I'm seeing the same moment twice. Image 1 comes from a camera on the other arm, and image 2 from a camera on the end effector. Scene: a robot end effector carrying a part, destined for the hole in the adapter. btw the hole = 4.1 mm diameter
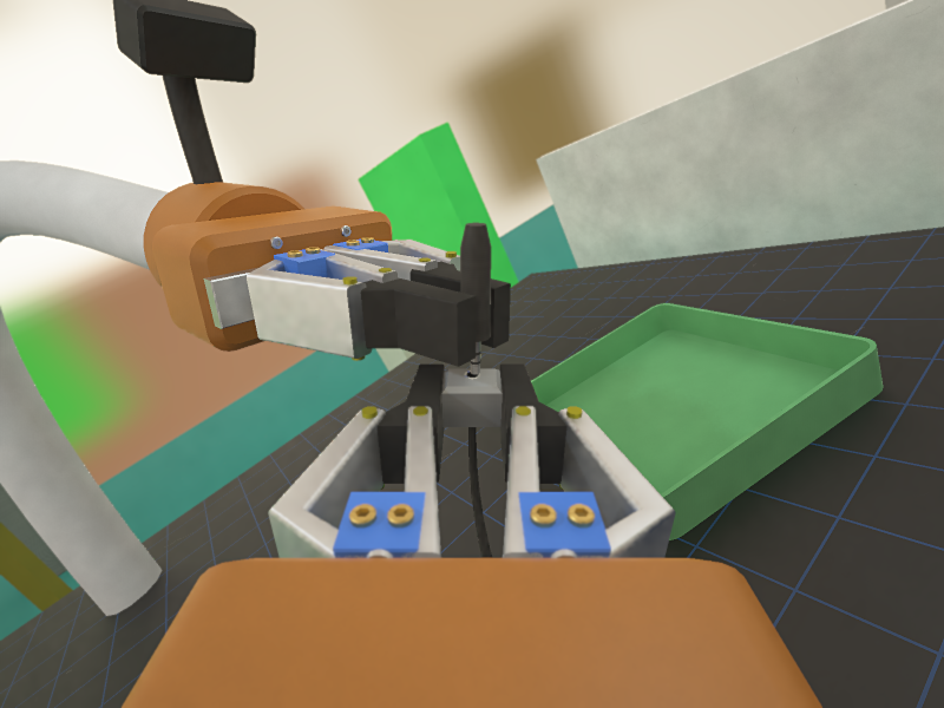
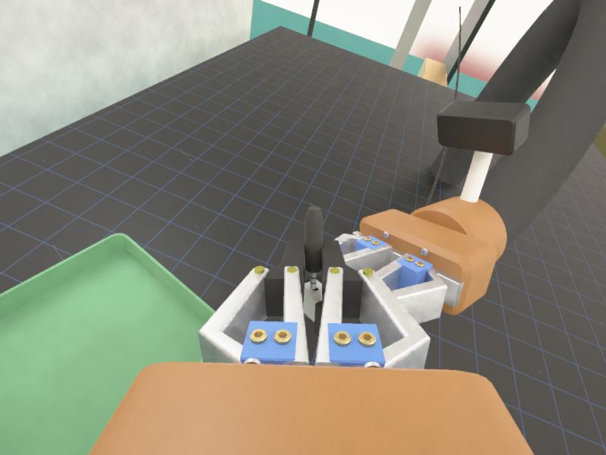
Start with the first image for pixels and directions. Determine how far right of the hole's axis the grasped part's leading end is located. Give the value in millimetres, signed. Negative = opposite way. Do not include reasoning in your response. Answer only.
1
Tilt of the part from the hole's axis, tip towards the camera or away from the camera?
towards
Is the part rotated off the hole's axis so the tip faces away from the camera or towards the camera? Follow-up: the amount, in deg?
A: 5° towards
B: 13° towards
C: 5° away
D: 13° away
A
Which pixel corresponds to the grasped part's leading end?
[475, 373]
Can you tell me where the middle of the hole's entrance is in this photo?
[472, 374]
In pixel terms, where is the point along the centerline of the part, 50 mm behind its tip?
[475, 228]
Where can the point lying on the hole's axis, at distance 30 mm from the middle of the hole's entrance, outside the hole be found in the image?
[472, 294]
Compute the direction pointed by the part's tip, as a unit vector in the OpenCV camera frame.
[0.00, 0.91, 0.41]
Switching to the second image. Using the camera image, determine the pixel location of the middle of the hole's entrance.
[314, 289]
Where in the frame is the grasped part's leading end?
[313, 288]
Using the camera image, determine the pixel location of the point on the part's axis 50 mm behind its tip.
[314, 210]
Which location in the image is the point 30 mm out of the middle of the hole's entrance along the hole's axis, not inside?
[319, 243]
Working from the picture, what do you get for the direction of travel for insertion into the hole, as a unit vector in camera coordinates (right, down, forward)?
[-0.06, 0.93, 0.37]
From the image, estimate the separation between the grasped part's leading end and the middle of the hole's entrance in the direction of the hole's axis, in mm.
0 mm
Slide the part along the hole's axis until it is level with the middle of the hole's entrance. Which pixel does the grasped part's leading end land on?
[313, 288]
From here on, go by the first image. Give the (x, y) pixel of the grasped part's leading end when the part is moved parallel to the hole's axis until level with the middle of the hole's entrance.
[475, 373]
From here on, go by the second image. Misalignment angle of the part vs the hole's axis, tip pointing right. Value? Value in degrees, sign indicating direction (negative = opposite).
4
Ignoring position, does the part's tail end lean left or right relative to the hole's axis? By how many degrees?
left, 4°
